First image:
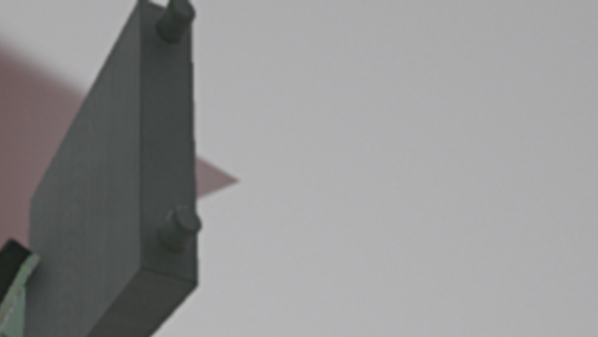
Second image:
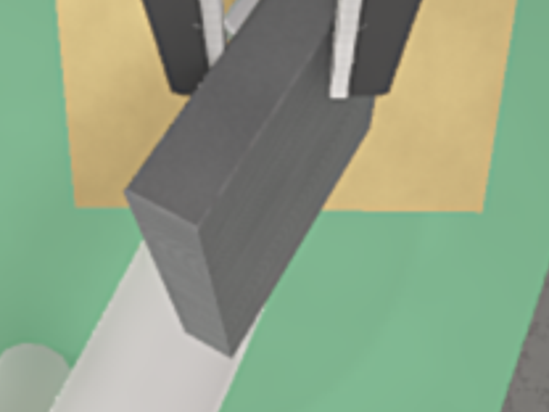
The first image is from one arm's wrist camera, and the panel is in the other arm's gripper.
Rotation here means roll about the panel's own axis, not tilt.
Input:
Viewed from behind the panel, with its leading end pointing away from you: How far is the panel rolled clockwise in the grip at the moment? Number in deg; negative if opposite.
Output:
28.8
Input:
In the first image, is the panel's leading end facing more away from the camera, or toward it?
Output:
Toward
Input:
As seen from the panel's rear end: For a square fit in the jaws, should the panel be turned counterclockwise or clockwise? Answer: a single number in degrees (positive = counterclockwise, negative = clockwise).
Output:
28.8
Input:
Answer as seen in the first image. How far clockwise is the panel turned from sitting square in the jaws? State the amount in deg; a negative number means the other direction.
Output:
-28.8
